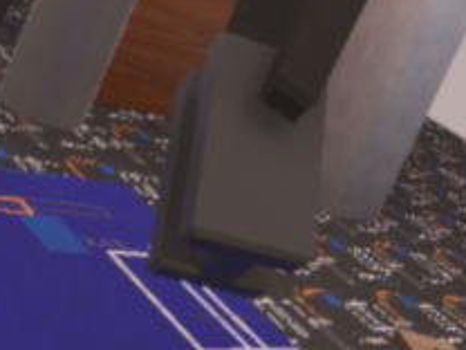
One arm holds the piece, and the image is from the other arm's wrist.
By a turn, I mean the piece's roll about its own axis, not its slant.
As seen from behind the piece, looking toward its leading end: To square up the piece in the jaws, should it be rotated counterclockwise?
Yes
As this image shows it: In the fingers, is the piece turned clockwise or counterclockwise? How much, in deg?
7.6 degrees counterclockwise
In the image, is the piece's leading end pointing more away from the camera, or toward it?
Toward
